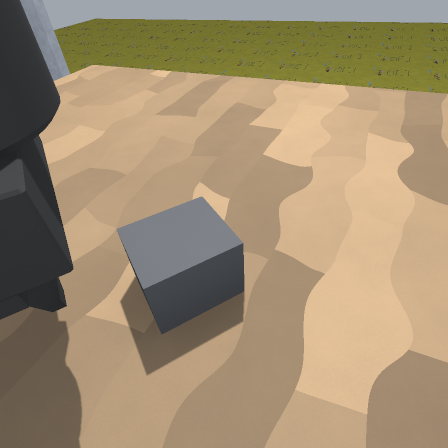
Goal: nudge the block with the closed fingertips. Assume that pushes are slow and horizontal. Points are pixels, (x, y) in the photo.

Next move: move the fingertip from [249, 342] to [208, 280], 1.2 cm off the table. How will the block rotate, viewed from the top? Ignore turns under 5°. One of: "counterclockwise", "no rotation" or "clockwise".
counterclockwise
